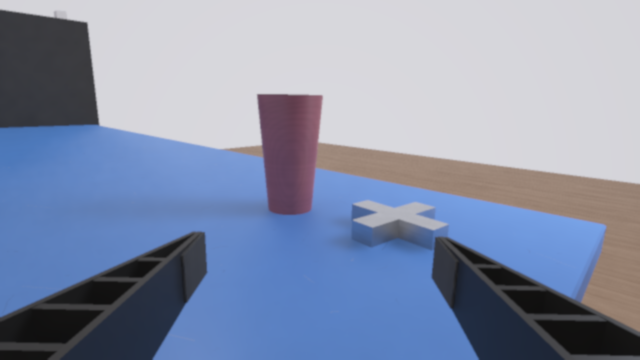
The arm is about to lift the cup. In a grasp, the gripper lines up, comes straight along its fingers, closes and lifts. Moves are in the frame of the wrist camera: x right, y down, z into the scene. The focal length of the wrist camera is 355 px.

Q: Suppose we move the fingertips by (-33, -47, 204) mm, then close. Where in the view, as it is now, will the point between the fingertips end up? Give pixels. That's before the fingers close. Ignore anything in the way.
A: (284, 158)

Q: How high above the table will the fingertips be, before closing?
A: 57 mm

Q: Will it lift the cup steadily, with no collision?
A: No.
